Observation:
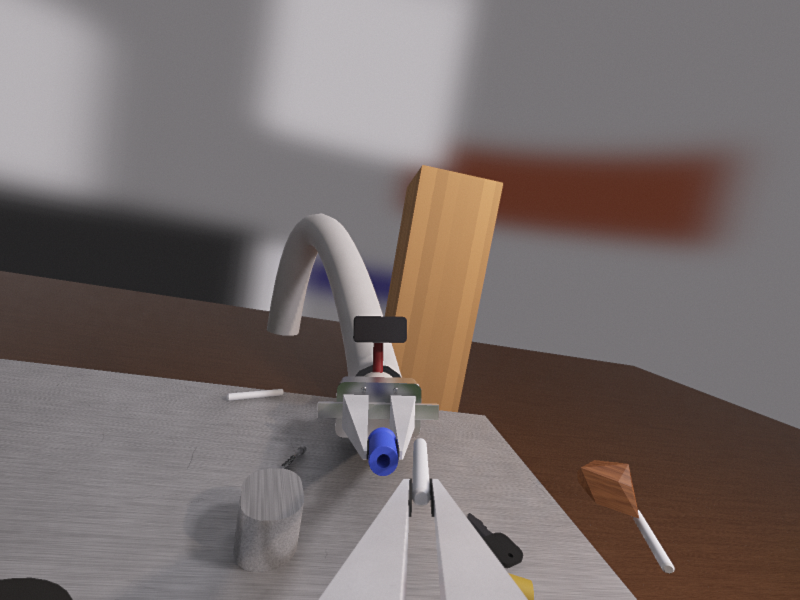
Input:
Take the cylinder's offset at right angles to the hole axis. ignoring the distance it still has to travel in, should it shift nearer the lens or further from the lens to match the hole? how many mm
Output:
further from the lens, 5 mm
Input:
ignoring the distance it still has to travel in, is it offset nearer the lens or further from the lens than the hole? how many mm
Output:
nearer the lens, 5 mm
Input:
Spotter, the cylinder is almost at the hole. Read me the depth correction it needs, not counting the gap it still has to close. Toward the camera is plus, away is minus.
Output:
-5 mm
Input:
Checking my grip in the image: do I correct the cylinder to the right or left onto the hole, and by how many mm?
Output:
Left, 27 mm
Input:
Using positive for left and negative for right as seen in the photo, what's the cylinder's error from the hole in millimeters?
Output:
-27 mm
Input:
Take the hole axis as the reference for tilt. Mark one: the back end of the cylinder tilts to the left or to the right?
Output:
left
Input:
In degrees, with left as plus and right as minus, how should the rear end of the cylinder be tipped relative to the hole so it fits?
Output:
-8°
